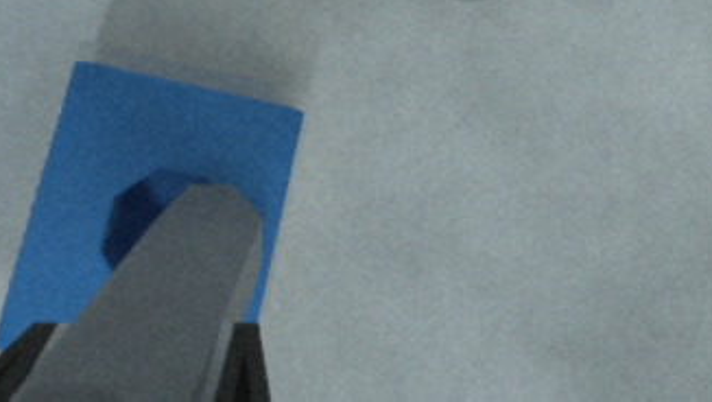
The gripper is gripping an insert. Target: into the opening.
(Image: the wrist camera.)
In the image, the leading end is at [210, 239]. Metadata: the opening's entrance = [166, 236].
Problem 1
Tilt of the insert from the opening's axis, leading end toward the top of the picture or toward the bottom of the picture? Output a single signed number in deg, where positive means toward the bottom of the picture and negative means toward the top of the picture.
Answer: -5.9
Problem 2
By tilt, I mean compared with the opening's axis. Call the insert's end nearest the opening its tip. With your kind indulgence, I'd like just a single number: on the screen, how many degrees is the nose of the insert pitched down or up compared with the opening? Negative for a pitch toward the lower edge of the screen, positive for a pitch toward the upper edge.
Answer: +5.9°
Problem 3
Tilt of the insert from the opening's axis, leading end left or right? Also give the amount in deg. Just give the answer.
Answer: Right, 8.5 degrees
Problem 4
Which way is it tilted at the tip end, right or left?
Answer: right
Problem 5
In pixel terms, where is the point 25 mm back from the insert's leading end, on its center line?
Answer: [188, 279]
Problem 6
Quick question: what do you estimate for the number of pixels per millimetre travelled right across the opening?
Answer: 5.0
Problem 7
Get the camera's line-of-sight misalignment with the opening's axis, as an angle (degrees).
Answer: 8.9 degrees
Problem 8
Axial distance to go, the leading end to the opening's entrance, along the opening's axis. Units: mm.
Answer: Hard to tell from nearly end-on: probably 0 to 11 mm. A side view would help.
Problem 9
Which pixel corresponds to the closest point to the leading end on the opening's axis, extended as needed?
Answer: [165, 239]
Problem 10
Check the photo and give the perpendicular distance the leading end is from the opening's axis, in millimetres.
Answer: 8.9 mm
